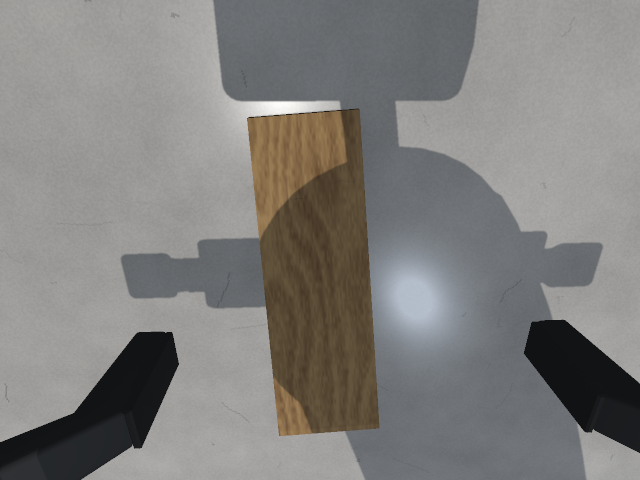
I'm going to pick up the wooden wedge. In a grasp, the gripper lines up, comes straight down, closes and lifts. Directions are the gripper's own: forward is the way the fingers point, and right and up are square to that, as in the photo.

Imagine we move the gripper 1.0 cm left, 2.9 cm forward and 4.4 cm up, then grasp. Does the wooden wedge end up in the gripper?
No
